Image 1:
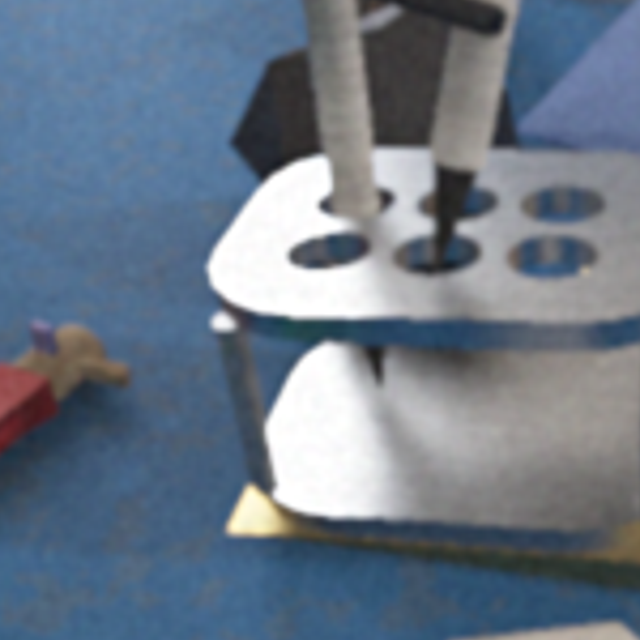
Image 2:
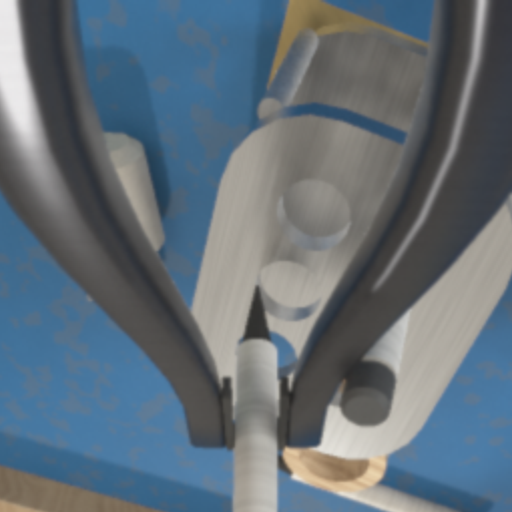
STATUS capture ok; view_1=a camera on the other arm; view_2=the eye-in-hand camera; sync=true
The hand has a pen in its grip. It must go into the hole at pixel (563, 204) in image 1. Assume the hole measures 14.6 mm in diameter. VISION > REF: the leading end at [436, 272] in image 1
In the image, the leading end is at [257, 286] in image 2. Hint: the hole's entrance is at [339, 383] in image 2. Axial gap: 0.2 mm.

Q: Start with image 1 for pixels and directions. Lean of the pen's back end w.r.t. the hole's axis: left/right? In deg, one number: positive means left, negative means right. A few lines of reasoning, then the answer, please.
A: Leading end at [436, 272]
30 mm back along its center line: [474, 71]
If it were straight, that would be at [419, 80]
The difference has a component of 53.2 px right
At about 7.11 px/mm, that's 53.2 / 7.11 = 7.5 mm
Its back end leans asin(7.5 / 30) = 14° that way, so its leading end points left
So: -14
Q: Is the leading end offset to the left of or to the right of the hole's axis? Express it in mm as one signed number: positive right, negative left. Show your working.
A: Leading end at [436, 272], hole at [563, 204]
Gap along the axis ≈ 0.2 mm
Pushed straight in, it lands at [436, 274]
Its miss has a component of 129.7 px left
Scale that way ≈ 6.18 px/mm
Offset = 129.7 / 6.18 = 21.0 mm
So: -21.0
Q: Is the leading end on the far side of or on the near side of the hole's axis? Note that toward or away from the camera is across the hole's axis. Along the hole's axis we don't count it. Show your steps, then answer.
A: Image 1: leading end at [436, 272], hole at [563, 204]
Image 2: leading end at [257, 286], hole at [339, 383]
Let g be the gap along the axis, d the offset away from image 1's camera, and s the offset to the right in image 1
s ≈ -21.0 mm
In image 1 it looks -9.7 mm out along the axis: 0.9 g + 0.43 d + 0.03 s = -9.7
In image 2 it looks -22.3 mm across the axis (right is positive): 1.0 d + 0.03 s = -22.3
Solving: g = 0.3 mm, d = -21.7 mm
So: near side
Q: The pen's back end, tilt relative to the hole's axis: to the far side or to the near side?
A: far side
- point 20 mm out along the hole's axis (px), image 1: [562, 87]
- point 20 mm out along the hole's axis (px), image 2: [324, 441]
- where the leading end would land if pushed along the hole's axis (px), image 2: [257, 285]
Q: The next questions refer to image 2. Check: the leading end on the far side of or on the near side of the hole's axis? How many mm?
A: 18.1 mm to the near side
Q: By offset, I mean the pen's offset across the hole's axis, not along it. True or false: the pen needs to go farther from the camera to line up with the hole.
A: True
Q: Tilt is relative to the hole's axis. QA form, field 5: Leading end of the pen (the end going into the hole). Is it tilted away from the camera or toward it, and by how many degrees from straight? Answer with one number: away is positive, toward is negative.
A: -13°
